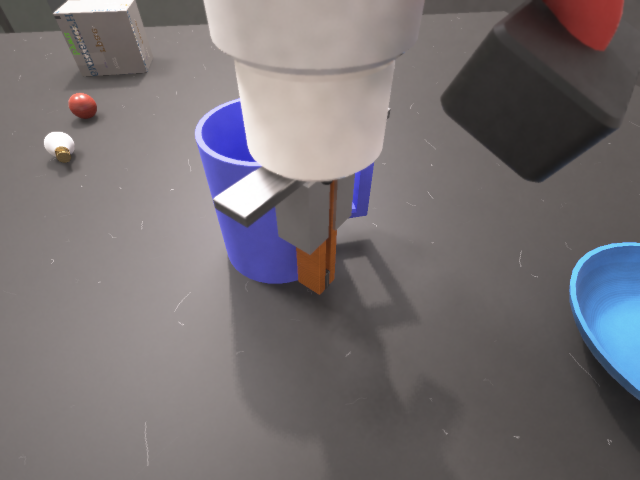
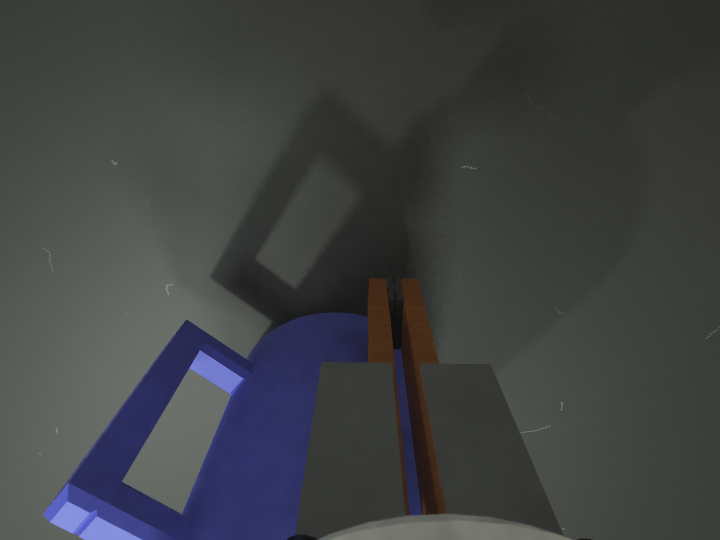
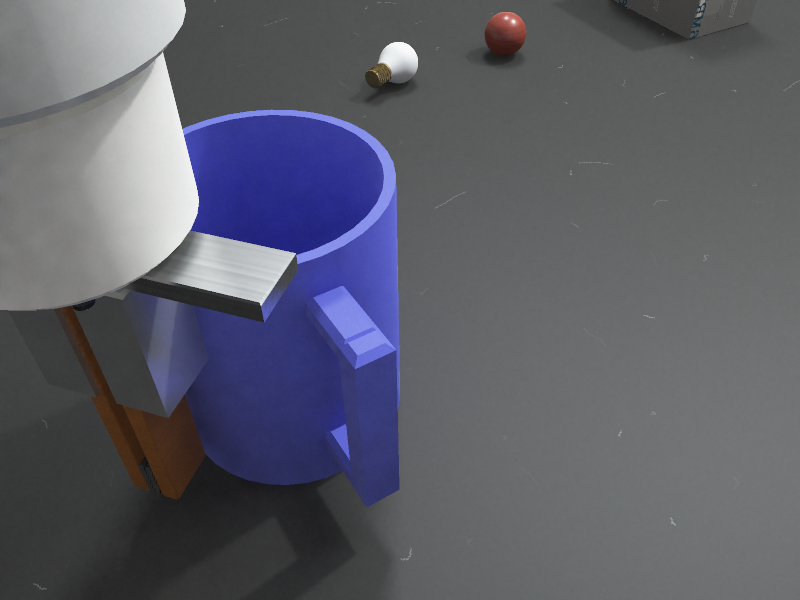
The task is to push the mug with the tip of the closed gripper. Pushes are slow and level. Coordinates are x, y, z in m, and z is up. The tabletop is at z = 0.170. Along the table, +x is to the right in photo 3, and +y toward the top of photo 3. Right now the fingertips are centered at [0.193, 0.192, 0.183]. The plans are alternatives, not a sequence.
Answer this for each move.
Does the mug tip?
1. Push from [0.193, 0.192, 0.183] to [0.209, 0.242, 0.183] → No
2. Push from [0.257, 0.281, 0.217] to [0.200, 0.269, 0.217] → No
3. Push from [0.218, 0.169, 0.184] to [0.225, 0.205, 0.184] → No
